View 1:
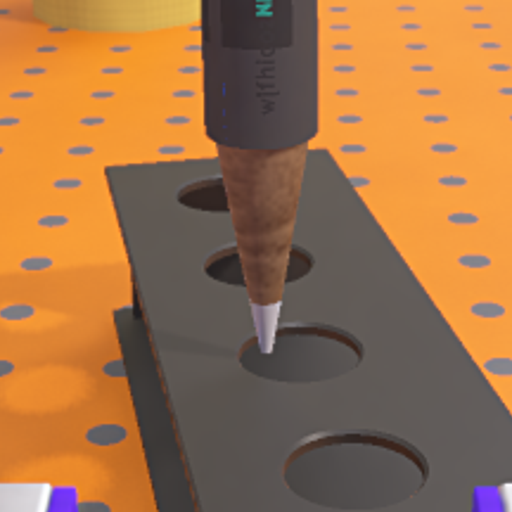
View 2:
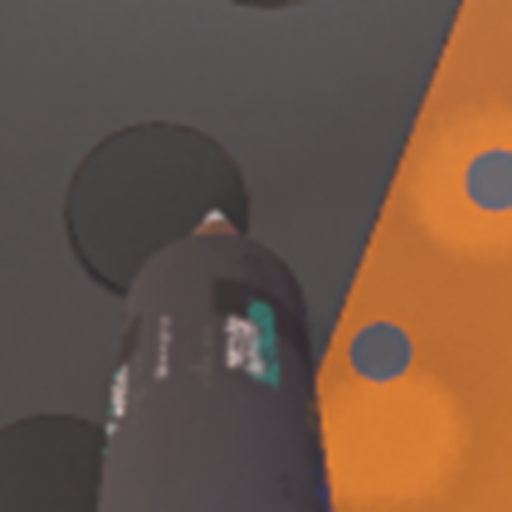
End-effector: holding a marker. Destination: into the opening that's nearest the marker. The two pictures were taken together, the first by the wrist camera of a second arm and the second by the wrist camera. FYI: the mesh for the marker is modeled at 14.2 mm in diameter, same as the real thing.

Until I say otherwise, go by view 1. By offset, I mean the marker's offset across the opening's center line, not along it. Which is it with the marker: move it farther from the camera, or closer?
Move it farther from the camera, 2.6 mm.
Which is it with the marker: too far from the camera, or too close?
Too close to the camera, 2.6 mm.
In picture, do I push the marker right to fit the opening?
Yes
